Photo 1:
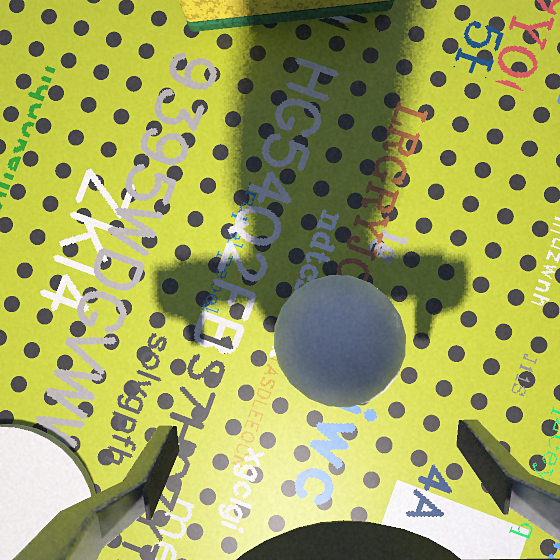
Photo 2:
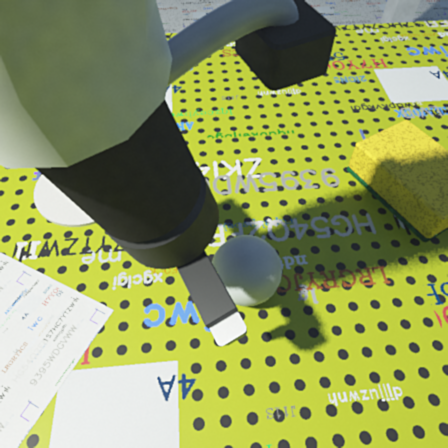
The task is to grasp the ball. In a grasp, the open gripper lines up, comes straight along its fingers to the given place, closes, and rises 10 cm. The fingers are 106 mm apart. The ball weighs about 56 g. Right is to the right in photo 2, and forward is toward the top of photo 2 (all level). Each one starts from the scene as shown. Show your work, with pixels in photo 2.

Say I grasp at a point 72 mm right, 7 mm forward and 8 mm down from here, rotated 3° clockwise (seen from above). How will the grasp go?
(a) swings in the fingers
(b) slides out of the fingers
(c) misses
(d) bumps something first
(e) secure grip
Open fingertips: (262, 210) and (331, 319)
Their height above the table: 40 mm
Way in: clear.
Between the pads: nothing. They close 3 mm to the side of it.
Answer: c

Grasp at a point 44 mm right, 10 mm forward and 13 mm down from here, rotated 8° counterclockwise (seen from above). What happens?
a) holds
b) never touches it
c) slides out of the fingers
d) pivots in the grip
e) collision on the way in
Open fingertips: (219, 215) and (303, 311)
Their height above the table: 35 mm
Way in: clear.
The fingers overlap it by 23 mm from their tips.
Width at the pads: 52 mm
Once gripped, the pads press on it about 15° from head-on.
Weight: about 56 g
Center of mass: (246, 270)
The pads can hold that.
Answer: a
